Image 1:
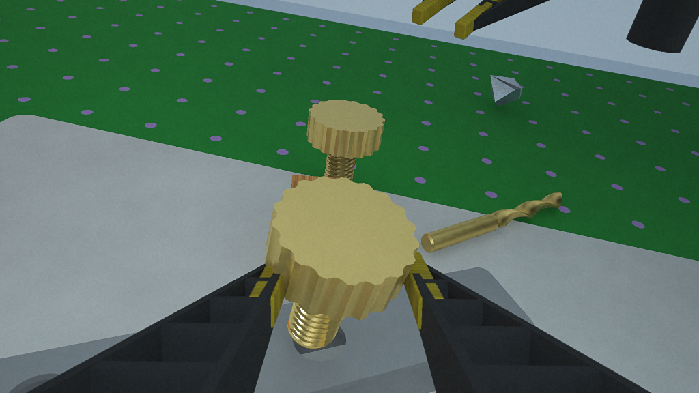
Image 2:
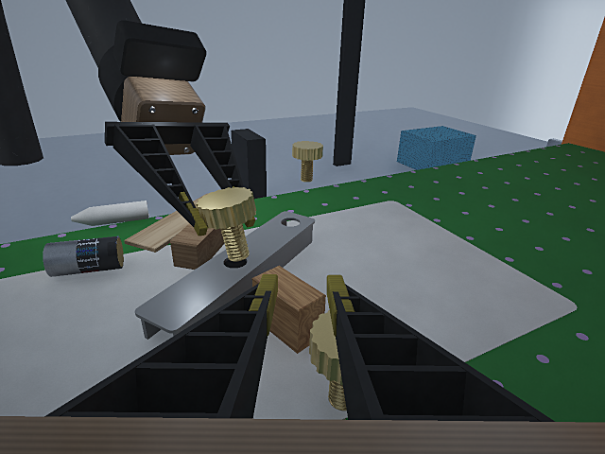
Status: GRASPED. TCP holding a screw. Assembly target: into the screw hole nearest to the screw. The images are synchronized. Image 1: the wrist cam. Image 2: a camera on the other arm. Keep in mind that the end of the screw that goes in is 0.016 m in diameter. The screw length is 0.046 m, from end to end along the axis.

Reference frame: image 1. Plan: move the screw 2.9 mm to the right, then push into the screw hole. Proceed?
Not yet. Swing the screw's top 7° to the left and 6° away from the viewer, pivoting on its tip. Then make that move, and slide it straight in.
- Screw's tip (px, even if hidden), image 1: [311, 327]
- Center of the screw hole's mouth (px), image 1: [319, 338]
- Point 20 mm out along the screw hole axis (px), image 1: [326, 293]
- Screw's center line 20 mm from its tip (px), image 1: [325, 288]
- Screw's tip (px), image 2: [238, 256]
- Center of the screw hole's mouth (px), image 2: [235, 261]
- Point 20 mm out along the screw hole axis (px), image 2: [233, 237]
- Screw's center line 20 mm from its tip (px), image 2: [233, 232]
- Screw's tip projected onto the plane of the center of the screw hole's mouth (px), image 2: [239, 260]
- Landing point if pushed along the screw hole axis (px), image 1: [310, 336]
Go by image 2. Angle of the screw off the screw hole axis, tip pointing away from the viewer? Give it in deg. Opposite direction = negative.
-3
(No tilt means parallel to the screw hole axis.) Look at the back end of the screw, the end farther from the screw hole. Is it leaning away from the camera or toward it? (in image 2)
Away
